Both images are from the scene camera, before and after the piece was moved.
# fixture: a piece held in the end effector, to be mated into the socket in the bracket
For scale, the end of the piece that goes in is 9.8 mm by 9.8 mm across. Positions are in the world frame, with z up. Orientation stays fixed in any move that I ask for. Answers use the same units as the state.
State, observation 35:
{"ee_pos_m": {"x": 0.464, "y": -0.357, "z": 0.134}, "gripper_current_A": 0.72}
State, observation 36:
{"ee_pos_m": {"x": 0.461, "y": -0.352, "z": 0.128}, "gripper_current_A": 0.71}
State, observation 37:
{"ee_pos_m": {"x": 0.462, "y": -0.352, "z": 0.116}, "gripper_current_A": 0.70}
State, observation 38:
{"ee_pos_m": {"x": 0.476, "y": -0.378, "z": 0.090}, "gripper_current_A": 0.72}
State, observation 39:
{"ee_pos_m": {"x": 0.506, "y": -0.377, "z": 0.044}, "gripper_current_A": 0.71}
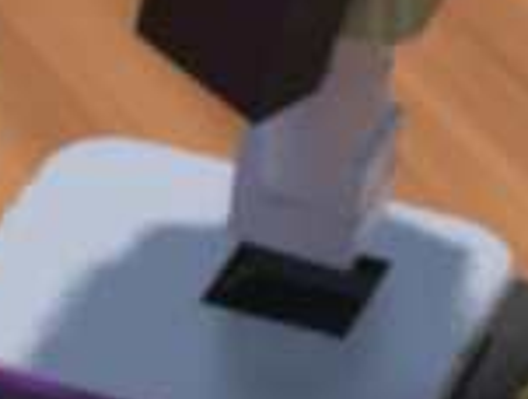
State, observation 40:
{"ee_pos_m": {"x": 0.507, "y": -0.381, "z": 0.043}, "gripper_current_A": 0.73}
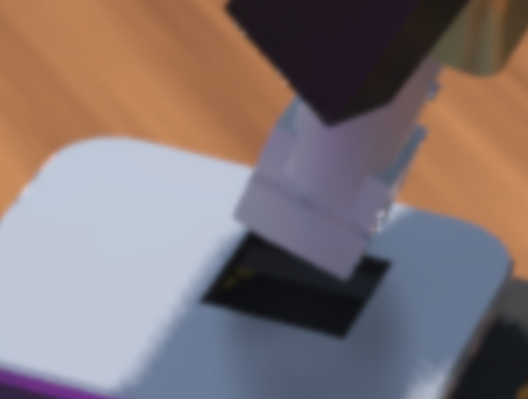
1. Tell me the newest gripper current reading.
0.73 A
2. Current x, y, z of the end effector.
{"x": 0.507, "y": -0.381, "z": 0.043}
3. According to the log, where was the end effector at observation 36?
{"x": 0.461, "y": -0.352, "z": 0.128}
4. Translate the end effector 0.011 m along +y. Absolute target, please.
{"x": 0.507, "y": -0.370, "z": 0.043}
